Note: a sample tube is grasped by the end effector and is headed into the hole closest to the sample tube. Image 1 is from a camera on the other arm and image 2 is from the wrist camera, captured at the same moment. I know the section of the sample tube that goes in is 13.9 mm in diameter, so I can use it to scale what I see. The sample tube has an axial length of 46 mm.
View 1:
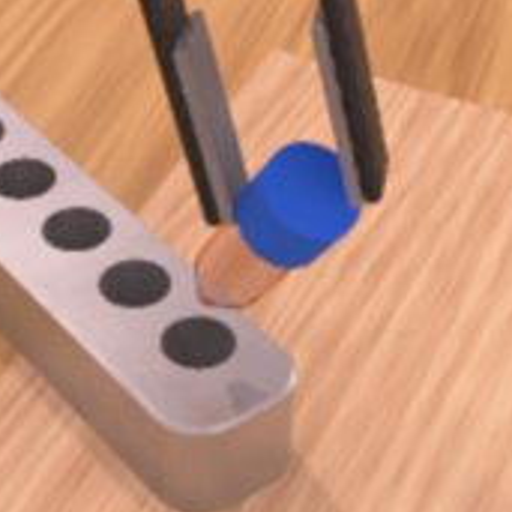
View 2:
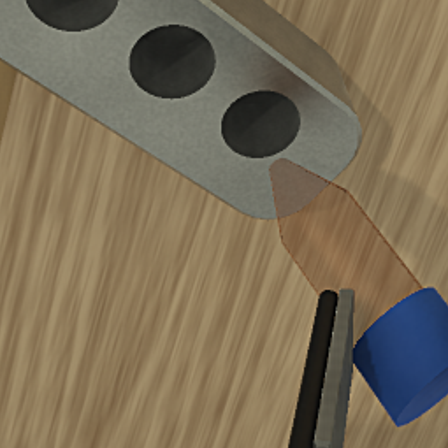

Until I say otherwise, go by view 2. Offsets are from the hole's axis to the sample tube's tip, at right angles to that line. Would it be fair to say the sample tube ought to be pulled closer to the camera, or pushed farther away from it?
pulled
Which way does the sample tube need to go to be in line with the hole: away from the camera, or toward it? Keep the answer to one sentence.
It needs to go toward the camera.
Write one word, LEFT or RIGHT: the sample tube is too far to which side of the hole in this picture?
RIGHT
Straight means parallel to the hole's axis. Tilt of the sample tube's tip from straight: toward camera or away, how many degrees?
Toward, 26°
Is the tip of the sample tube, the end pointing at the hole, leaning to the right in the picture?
No
